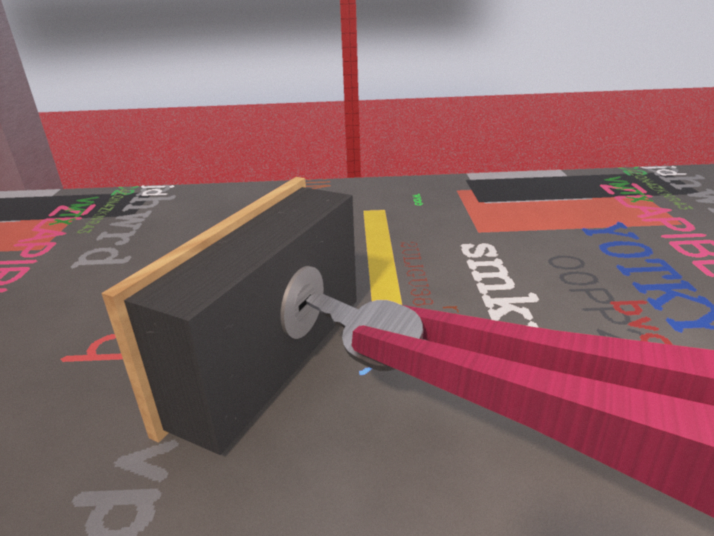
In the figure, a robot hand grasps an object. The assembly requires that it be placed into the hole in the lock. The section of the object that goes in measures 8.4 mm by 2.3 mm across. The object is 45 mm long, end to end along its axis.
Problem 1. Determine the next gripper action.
Tilt the object's back end 8.2° up in the image and 4.0° farther from the camera, pivoting on its tip. Roll it 18.7° clockwise, as seen from its back end. Move the object 1.3 mm down in the image and 1.8 mm farther from the camera. Then slide it straight in.

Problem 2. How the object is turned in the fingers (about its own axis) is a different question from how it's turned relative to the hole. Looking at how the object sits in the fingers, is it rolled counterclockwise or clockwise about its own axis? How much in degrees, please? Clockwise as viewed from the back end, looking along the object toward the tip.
30.8° counterclockwise
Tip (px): (308, 300)
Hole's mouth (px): (304, 302)
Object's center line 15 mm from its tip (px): (341, 315)
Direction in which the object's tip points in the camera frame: [-0.82, -0.32, 0.47]
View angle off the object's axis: 58.2°
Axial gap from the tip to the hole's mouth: 2.1 mm
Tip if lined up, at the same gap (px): (309, 304)
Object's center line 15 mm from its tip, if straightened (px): (344, 309)
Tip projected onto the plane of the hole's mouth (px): (303, 298)
